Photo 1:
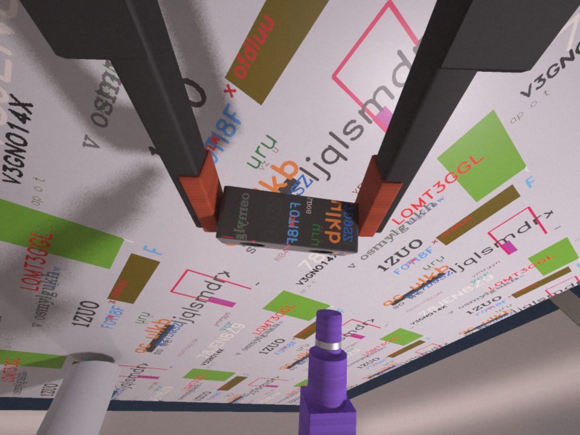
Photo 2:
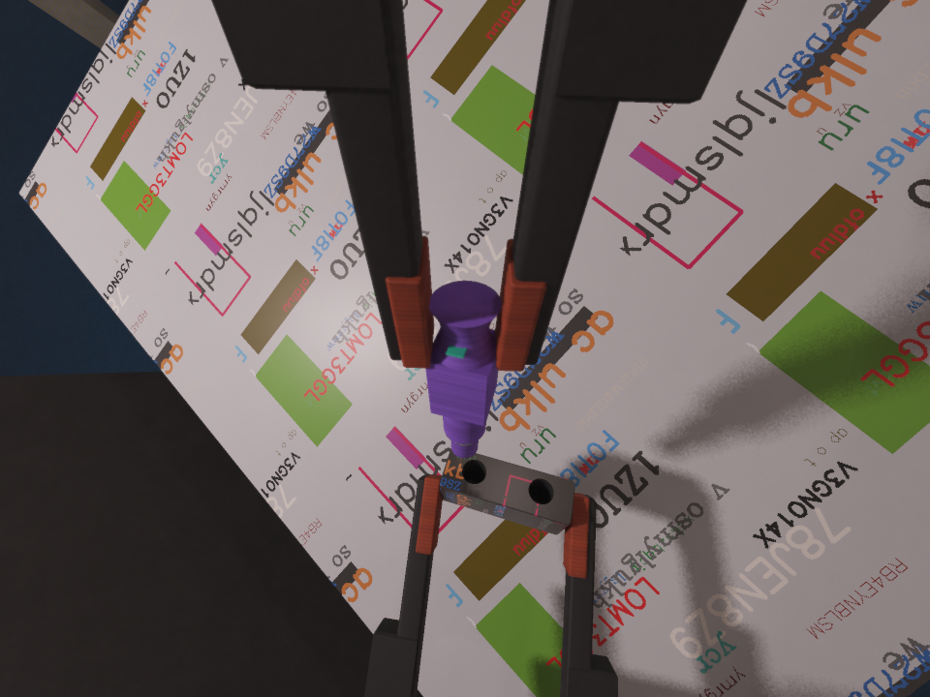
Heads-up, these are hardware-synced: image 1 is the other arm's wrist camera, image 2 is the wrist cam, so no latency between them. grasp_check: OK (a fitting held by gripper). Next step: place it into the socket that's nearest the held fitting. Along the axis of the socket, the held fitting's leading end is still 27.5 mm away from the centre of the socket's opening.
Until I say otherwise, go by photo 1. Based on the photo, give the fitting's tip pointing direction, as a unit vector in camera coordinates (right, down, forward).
[0.05, -0.99, 0.13]

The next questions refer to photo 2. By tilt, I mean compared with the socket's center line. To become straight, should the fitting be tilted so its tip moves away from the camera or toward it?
It should be tilted so its tip moves away from the camera.

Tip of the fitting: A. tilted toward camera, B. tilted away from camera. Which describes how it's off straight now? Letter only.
A

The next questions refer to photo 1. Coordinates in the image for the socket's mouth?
(320, 251)

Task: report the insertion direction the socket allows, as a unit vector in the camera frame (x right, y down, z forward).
[0.09, -0.97, 0.24]

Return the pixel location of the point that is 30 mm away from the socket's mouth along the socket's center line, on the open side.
(317, 317)

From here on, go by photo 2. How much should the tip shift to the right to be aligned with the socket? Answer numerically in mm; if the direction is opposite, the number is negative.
+5.5

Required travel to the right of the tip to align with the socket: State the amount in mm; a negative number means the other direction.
+5.5

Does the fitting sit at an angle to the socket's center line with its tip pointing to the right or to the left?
Right

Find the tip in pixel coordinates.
(464, 446)

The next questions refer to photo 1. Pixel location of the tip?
(329, 312)

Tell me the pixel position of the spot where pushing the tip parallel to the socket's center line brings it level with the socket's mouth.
(331, 253)

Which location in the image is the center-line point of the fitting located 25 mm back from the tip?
(327, 370)

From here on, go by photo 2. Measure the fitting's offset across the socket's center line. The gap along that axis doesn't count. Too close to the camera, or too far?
Too far.

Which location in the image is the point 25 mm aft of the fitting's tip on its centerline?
(464, 415)

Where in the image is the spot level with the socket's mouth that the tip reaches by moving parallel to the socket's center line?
(463, 467)

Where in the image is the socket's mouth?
(474, 471)

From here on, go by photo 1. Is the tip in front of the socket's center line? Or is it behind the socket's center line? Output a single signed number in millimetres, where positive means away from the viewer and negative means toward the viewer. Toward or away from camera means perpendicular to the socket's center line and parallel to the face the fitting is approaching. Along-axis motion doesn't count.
+2.1

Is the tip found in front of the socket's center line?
No
